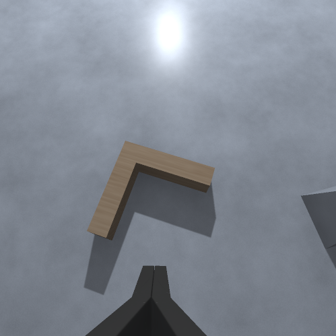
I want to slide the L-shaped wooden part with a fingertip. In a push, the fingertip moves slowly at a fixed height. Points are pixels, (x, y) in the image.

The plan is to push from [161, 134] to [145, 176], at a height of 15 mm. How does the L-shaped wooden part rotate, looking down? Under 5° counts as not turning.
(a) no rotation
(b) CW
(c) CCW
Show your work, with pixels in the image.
In the image, it goes mostly down.
The center of mass is at [144, 180].
The push's line passes through the center of mass.
Pushing down, through the center of mass, slides it with almost no turn.
Answer: a
